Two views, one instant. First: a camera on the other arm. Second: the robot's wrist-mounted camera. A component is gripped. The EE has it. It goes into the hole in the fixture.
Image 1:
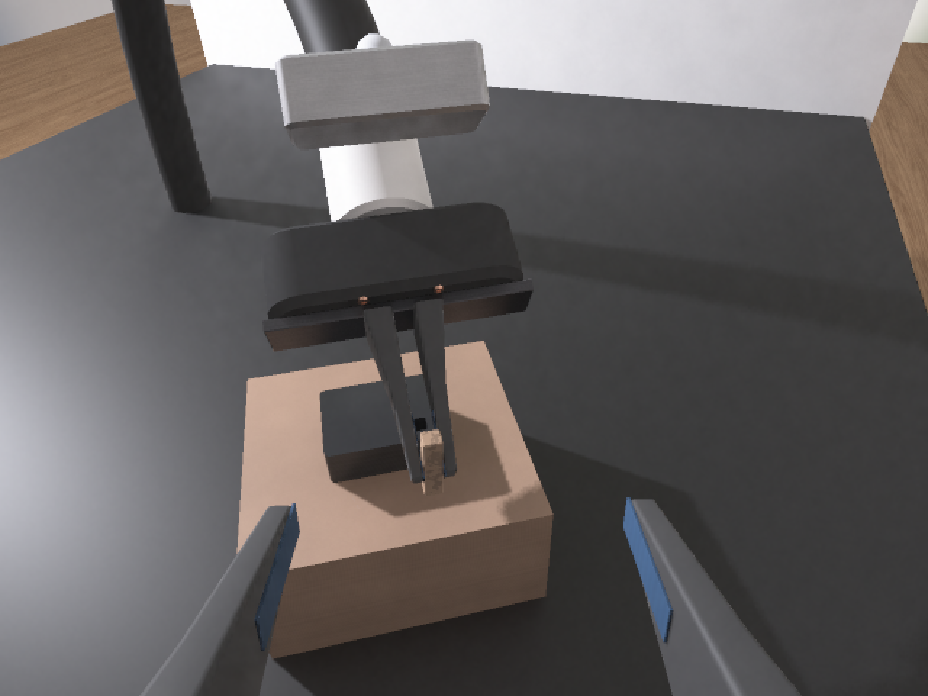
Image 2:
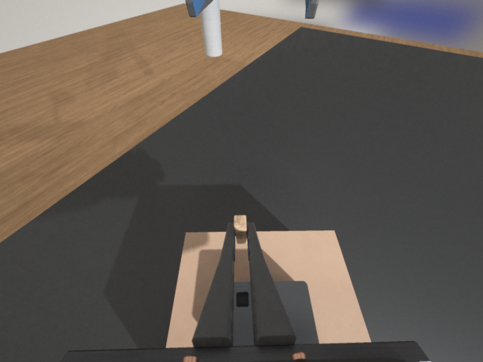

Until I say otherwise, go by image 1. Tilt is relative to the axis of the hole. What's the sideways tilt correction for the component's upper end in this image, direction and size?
Left, 3°

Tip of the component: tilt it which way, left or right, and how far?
3° to the right

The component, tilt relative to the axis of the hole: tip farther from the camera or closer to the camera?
farther

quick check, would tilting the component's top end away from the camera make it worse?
no

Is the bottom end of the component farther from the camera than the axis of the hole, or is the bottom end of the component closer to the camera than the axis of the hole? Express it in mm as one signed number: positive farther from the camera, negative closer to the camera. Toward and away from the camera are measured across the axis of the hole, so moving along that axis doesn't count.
-40.4

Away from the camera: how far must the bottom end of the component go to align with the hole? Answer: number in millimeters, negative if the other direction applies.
+40.4

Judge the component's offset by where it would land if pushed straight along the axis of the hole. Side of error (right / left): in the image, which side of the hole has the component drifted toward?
Right

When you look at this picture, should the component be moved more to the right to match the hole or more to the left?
left

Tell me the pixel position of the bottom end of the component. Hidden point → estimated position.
(432, 488)

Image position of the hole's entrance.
(418, 424)

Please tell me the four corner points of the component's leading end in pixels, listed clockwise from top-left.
(422, 482), (438, 480), (441, 493), (425, 496)

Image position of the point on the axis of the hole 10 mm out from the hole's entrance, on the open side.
(416, 409)

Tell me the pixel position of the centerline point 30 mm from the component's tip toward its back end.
(431, 444)

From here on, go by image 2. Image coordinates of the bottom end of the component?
(241, 238)

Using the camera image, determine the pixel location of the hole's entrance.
(242, 299)

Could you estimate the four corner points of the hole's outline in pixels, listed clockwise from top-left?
(236, 291), (248, 291), (248, 306), (236, 307)

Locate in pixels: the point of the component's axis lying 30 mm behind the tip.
(240, 223)

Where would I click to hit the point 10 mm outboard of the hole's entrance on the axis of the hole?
(242, 299)

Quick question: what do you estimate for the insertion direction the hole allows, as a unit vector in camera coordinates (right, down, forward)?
[0.00, 0.57, 0.82]

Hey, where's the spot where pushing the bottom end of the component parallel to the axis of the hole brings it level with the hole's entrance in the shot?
(241, 239)

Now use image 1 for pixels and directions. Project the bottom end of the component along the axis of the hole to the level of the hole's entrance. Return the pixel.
(432, 488)

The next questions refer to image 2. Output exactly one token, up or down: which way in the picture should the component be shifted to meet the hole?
down
